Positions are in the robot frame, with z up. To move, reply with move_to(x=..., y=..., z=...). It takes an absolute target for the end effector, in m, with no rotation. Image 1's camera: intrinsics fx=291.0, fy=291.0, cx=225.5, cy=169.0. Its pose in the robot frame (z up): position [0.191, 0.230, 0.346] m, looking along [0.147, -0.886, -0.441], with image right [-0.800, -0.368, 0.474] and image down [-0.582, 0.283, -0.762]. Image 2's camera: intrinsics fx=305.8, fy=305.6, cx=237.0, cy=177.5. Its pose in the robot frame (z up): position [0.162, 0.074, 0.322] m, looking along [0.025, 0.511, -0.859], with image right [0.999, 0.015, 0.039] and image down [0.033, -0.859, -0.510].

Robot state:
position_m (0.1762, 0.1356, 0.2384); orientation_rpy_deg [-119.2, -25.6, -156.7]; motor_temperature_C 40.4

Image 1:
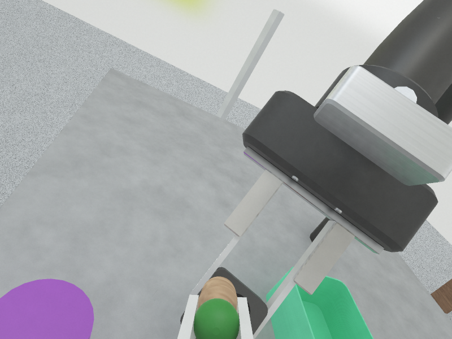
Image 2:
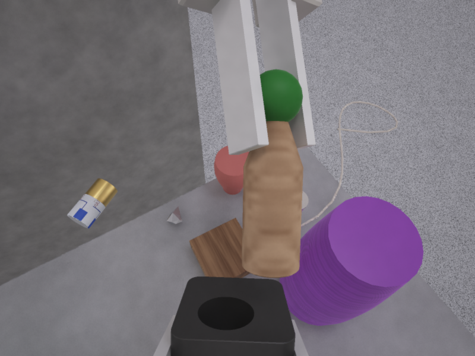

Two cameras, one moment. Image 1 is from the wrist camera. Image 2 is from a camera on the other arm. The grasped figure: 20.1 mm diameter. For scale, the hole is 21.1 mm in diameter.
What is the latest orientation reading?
[-119.2, -25.6, -156.7]
